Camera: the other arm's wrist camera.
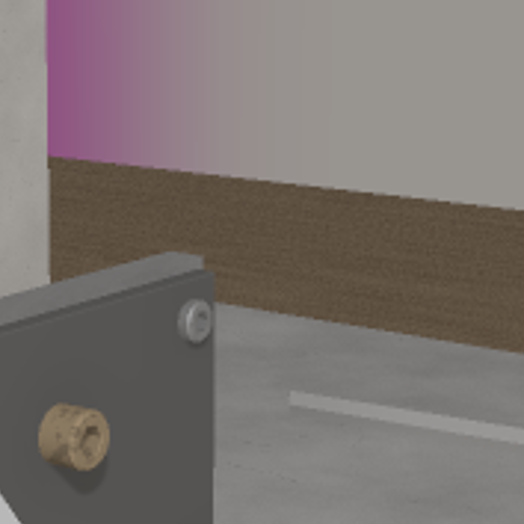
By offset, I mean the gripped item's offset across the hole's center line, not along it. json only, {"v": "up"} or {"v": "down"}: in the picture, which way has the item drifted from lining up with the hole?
{"v": "up"}
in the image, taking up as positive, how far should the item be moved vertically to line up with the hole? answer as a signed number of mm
-10.2 mm
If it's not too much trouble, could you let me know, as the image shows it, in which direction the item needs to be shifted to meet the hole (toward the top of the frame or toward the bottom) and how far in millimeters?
Toward the bottom of the frame, 10.2 mm
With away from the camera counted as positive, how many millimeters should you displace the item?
-23.6 mm
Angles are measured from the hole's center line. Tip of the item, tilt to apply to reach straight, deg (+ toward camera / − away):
6.3°
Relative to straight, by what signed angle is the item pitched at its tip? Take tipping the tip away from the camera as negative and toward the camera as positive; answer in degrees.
-6.3°
